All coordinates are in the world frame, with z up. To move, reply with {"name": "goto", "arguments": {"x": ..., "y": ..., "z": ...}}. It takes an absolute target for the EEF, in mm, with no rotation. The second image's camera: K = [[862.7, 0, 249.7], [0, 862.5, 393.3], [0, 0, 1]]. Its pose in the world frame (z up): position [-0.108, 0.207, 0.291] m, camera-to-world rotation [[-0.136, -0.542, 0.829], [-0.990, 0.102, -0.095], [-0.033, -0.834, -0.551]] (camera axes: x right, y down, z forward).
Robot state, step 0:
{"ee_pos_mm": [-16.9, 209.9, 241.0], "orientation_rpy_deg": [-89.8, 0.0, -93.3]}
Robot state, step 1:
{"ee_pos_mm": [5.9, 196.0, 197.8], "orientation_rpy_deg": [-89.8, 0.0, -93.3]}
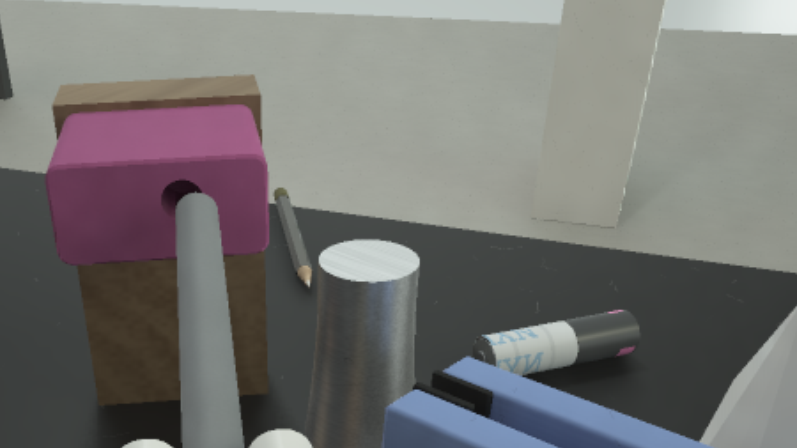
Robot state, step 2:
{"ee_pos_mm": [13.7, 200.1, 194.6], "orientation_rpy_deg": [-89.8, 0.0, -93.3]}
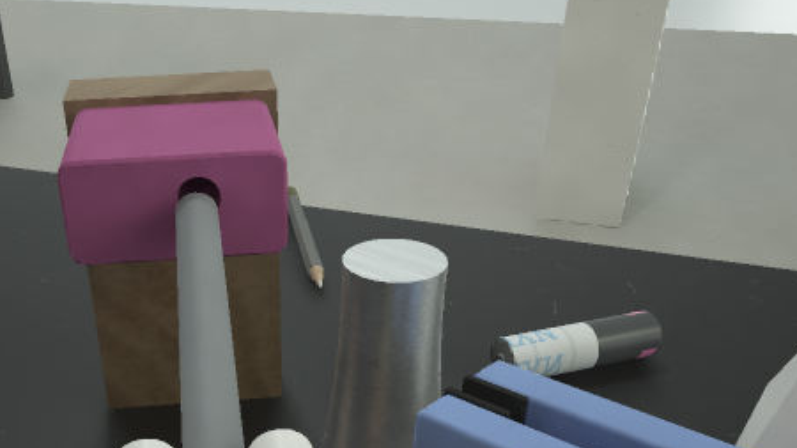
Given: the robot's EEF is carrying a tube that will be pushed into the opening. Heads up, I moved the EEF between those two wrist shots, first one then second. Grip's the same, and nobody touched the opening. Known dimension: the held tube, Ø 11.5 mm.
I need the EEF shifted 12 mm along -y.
{"name": "goto", "arguments": {"x": 13.7, "y": 188.1, "z": 194.6}}
